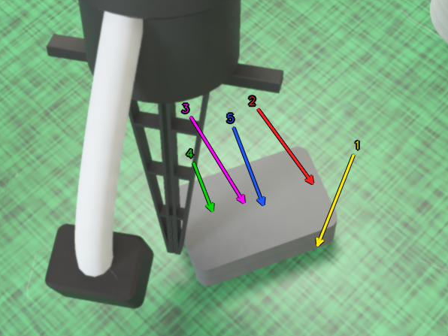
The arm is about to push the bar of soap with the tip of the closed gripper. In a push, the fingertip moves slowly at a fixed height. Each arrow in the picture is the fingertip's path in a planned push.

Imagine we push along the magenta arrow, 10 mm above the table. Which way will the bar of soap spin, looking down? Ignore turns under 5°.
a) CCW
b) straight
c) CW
b
